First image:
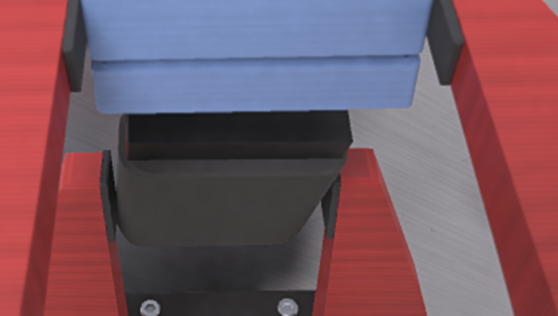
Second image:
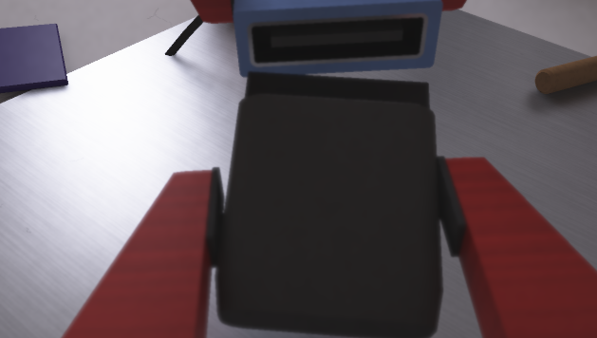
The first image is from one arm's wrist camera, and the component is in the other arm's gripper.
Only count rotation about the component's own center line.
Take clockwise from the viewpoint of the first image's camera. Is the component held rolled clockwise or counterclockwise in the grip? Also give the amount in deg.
2 deg counterclockwise

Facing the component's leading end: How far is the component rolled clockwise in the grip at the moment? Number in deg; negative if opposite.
-2

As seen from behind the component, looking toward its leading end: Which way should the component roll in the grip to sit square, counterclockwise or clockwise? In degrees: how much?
2 deg counterclockwise

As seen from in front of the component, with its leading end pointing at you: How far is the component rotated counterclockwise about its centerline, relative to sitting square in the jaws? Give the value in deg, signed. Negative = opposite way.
2
